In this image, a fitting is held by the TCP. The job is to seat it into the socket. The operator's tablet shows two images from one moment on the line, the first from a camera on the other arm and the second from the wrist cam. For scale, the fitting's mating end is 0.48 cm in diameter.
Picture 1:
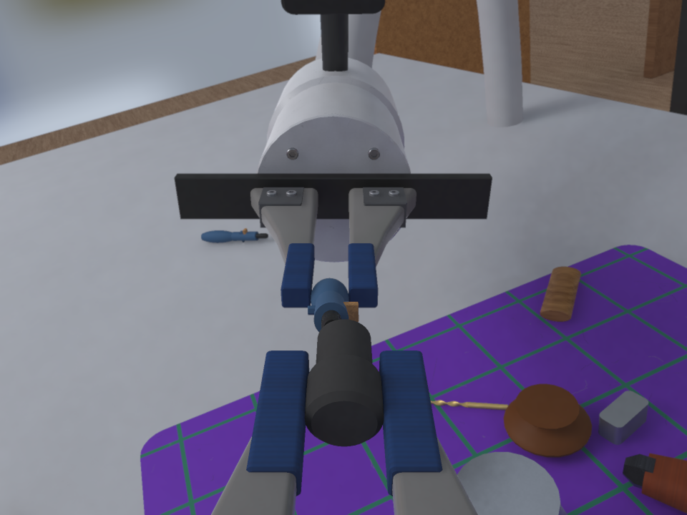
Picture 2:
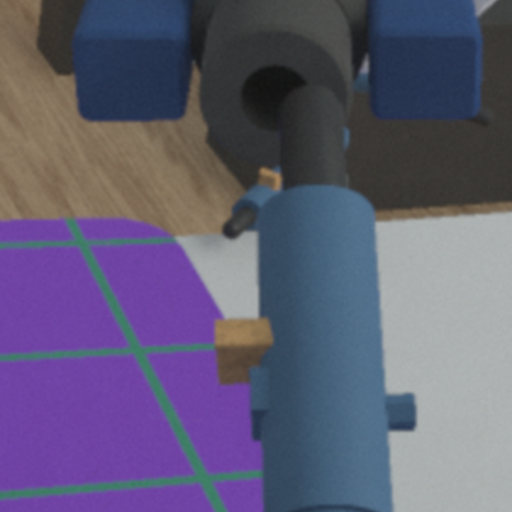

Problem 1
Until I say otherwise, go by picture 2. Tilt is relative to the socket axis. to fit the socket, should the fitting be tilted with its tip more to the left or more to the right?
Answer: right
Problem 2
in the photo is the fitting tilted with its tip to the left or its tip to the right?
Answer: left
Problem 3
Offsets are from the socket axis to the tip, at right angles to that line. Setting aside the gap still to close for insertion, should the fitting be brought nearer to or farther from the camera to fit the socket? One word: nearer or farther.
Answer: farther
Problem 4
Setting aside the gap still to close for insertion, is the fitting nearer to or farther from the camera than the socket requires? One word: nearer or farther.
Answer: nearer
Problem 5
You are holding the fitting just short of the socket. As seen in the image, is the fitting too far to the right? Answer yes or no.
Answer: Yes
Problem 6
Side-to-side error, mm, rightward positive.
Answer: 2.7 mm
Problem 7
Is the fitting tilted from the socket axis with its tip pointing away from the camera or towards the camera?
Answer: Towards
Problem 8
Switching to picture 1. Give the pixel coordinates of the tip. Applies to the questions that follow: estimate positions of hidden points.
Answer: (332, 327)
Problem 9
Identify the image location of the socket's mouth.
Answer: (344, 339)
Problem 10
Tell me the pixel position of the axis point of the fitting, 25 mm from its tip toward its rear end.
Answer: (330, 311)
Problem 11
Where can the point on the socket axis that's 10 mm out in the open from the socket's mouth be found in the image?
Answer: (344, 311)
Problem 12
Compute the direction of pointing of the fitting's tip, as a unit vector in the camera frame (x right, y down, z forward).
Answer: [0.03, 0.06, -1.00]
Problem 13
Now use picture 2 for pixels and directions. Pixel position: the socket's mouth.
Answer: (275, 98)
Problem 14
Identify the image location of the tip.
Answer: (310, 100)
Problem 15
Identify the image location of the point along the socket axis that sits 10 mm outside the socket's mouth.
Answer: (272, 152)
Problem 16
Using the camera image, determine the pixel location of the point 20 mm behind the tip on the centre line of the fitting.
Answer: (320, 327)
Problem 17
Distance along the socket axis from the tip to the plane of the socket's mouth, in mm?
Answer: 2.7 mm
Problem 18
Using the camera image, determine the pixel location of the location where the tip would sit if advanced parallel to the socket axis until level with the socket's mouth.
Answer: (310, 86)
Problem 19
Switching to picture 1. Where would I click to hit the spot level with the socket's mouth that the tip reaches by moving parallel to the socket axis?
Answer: (331, 335)
